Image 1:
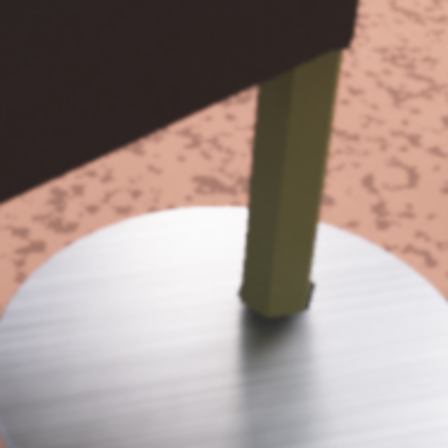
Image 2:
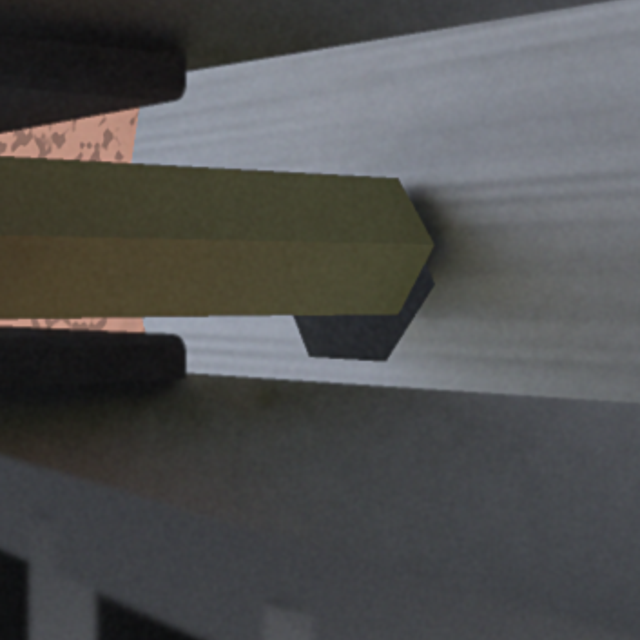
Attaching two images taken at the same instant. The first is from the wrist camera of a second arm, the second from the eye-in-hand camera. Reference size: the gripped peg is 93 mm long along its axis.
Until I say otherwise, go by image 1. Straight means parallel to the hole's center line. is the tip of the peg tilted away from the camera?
no

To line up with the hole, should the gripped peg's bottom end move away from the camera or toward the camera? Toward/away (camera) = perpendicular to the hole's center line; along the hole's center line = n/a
away

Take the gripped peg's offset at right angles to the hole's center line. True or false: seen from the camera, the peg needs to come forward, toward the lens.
False

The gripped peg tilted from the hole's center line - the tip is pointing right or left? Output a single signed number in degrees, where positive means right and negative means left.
1.1
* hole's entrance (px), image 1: (276, 289)
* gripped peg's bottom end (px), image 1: (274, 297)
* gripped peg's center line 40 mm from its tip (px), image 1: (298, 87)
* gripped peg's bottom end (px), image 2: (364, 247)
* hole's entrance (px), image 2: (353, 284)
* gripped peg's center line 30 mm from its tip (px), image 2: (107, 242)
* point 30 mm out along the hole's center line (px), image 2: (110, 235)
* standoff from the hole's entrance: 1.1 mm
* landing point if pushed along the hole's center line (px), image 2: (371, 248)
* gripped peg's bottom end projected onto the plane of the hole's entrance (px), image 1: (273, 301)
